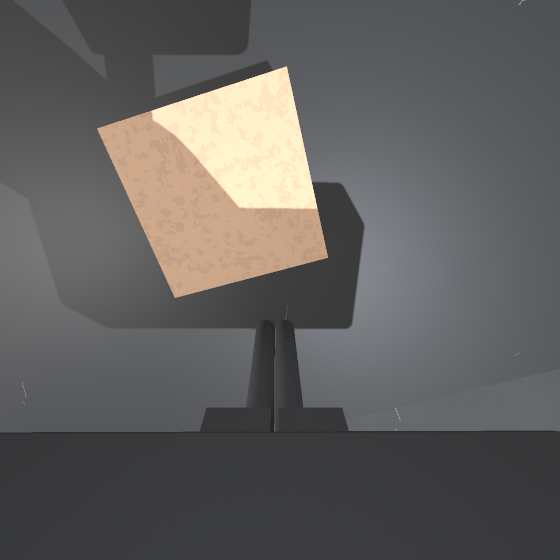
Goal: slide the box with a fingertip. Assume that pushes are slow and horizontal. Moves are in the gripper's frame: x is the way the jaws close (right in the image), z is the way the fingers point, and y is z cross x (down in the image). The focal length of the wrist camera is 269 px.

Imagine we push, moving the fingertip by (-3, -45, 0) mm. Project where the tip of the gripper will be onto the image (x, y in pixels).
(268, 241)

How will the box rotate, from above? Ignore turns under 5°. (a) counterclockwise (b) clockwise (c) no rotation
a

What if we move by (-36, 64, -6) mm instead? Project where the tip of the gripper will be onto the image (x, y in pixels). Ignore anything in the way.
(211, 431)
